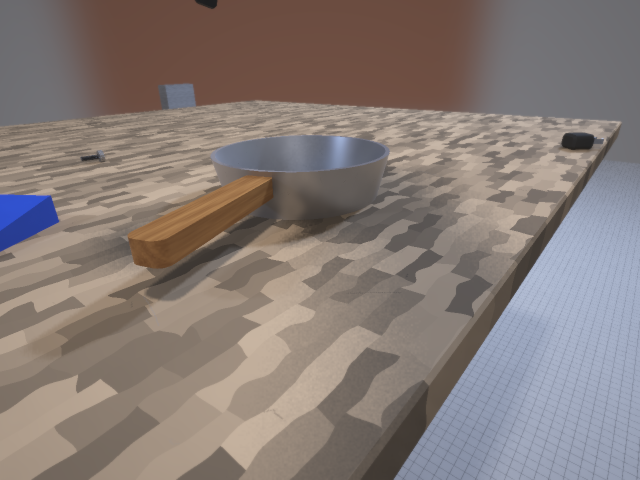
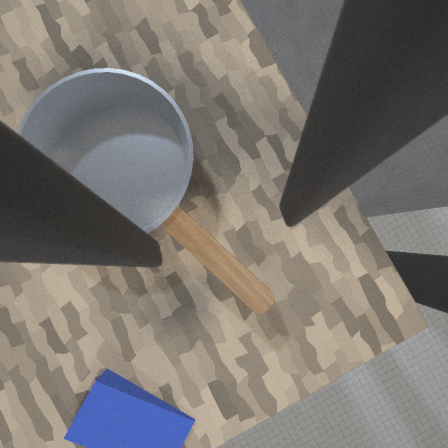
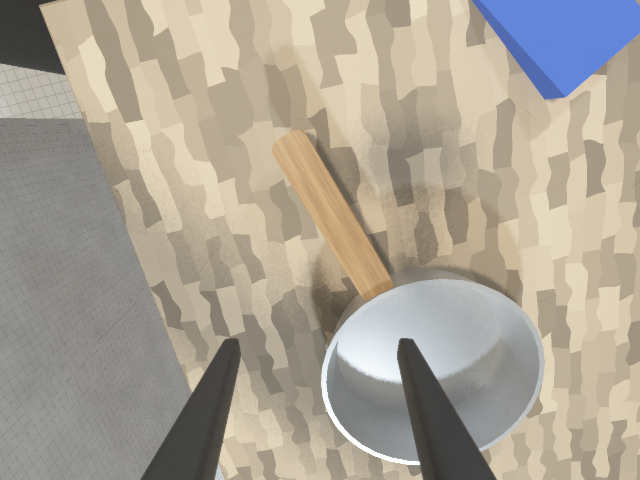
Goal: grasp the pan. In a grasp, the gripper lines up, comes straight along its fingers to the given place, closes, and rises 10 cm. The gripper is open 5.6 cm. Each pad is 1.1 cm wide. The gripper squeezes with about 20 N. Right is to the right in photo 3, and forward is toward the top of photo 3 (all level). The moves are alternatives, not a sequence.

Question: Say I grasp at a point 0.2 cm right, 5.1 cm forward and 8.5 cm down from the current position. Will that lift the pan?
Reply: No.

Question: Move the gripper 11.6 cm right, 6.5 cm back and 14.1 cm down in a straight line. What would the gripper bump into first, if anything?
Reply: The pan

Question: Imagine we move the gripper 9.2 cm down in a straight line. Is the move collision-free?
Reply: Yes.

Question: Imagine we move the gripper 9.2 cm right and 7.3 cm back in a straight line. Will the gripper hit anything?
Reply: No
